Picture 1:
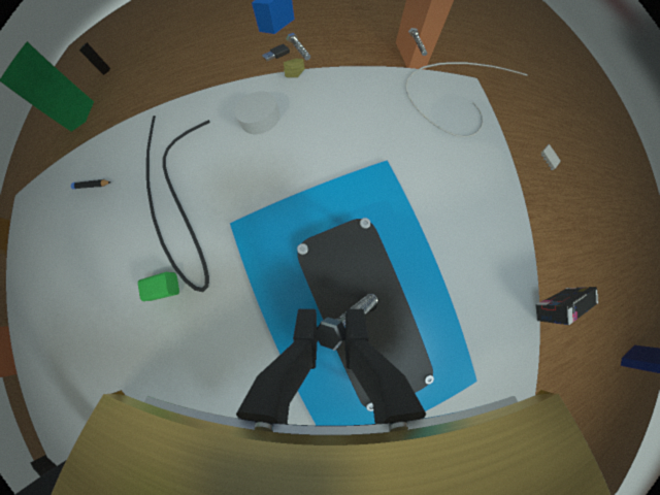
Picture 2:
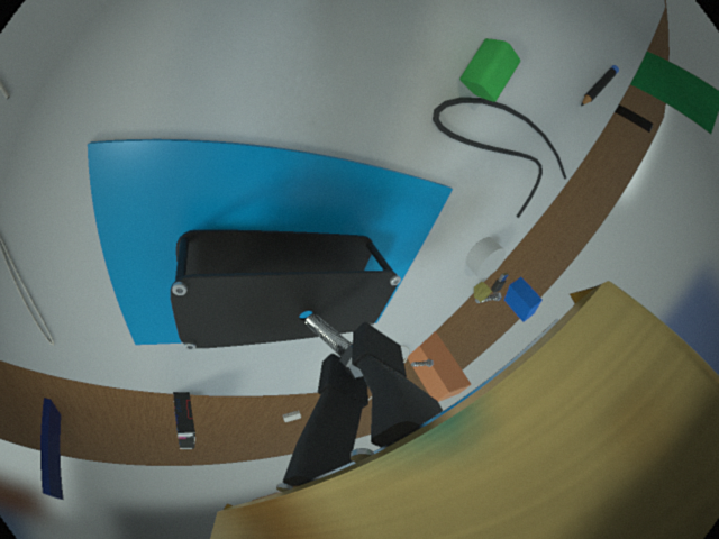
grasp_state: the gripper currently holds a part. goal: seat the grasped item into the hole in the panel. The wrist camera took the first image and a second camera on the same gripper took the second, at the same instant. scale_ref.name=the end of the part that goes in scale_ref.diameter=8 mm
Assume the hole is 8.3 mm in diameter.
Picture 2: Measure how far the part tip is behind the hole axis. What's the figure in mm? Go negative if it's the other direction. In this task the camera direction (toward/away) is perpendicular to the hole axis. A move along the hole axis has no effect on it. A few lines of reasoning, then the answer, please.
Tip at x=312, y=320, hole at x=306, y=316
Gap along the axis ≈ 2.1 mm
Pushed straight in, it lands at x=310, y=317
Its miss has a component of 2.9 px away from the viewer
Scale that way ≈ 1.03 px/mm
Offset = 2.9 / 1.03 = 2.8 mm
Final answer: +2.8
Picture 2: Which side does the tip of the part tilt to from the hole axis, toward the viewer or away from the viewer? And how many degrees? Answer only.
Away, 30°
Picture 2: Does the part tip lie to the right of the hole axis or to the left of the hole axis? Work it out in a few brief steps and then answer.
Tip at x=312, y=320, hole at x=306, y=316
Gap along the axis ≈ 2.1 mm
Pushed straight in, it lands at x=310, y=317
Its miss has a component of 3.7 px to the right
Scale that way ≈ 1.77 px/mm
Offset = 3.7 / 1.77 = 2.1 mm
Final answer: Right
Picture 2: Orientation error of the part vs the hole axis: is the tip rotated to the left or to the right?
Left
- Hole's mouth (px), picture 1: x=370, y=304
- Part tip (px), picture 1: x=371, y=299
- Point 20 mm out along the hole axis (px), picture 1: x=376, y=308
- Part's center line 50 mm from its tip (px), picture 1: x=333, y=331
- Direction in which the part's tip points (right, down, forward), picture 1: [0.48, -0.12, 0.87]
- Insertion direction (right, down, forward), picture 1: [0.00, 0.13, 0.99]
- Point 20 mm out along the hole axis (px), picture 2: x=317, y=345
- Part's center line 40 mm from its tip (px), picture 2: x=344, y=348
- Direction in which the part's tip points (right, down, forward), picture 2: [-0.50, -0.17, 0.85]
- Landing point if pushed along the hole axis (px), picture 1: x=371, y=299
